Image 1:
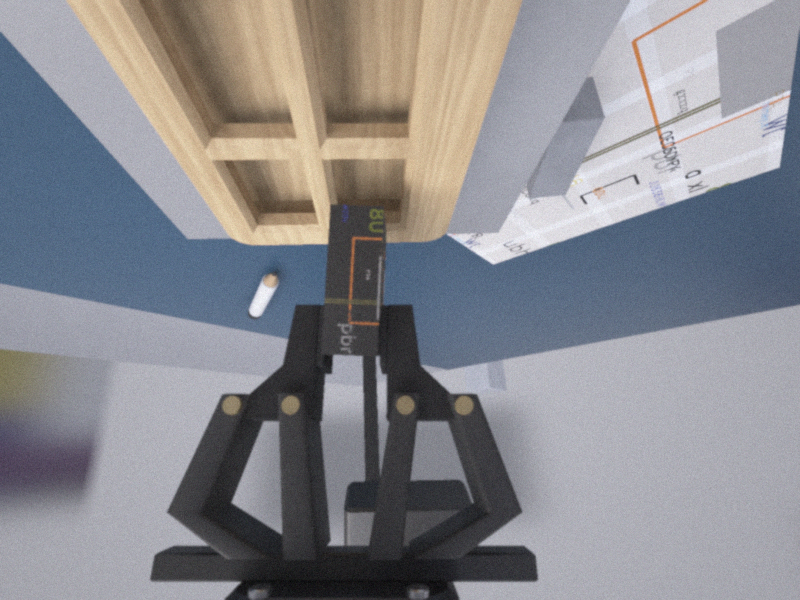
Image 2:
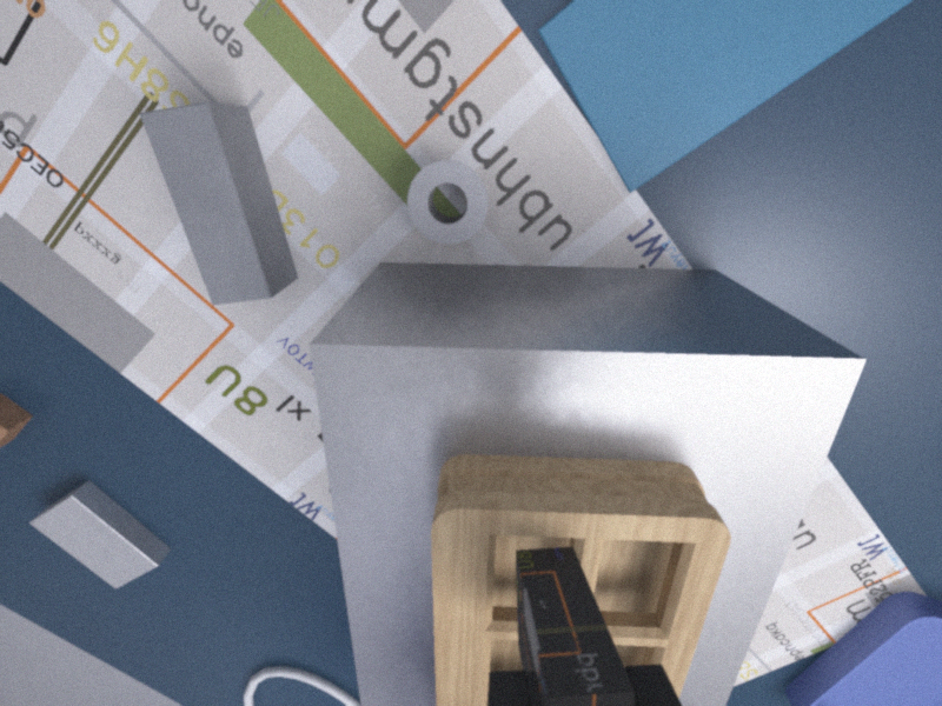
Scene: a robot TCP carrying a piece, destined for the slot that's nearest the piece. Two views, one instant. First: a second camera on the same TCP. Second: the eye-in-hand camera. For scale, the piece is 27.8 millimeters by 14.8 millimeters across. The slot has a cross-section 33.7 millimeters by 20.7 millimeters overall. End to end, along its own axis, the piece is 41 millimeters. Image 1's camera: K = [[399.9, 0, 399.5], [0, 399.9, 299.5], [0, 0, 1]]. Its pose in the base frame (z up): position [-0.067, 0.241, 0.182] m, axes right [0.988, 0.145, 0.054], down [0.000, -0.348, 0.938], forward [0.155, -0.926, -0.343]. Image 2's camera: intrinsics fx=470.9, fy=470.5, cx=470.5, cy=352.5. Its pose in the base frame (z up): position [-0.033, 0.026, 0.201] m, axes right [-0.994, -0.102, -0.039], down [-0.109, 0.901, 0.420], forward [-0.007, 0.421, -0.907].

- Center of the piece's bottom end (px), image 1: (361, 221)
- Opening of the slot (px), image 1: (369, 200)
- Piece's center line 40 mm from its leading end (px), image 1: (355, 350)
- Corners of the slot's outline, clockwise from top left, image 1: (330, 164), (407, 163), (400, 228), (340, 229)
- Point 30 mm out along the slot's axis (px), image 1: (372, 291)
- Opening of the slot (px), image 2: (531, 587)
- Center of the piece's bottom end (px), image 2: (545, 596)
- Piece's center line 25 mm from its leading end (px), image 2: (568, 680)
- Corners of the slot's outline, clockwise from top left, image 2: (496, 540), (576, 543), (564, 630), (492, 626)
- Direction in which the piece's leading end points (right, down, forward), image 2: [-0.04, -0.20, 0.98]
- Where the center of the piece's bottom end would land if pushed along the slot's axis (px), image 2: (543, 579)
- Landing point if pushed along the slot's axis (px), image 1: (361, 206)

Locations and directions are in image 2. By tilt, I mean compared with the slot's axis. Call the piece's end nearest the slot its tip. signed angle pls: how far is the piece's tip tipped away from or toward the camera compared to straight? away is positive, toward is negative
+13°

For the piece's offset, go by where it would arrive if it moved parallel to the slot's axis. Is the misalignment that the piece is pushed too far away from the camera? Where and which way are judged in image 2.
No

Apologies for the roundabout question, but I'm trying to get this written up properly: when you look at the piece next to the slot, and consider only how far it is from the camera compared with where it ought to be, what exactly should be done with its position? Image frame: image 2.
Move it farther from the camera

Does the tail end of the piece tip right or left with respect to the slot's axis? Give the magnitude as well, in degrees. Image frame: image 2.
Right, 6 deg

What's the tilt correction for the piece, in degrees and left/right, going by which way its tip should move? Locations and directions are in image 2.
6° right

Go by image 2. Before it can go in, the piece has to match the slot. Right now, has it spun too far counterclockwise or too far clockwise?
counterclockwise

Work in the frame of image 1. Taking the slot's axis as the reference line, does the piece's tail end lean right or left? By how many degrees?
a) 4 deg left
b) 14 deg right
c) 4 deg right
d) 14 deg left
a

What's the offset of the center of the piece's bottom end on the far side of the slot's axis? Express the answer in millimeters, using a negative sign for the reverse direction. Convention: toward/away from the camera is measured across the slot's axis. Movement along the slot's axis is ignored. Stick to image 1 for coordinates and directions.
+3.5

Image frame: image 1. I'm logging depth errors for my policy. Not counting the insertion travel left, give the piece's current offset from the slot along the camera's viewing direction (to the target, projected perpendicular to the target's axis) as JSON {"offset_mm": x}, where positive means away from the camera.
{"offset_mm": 3.5}
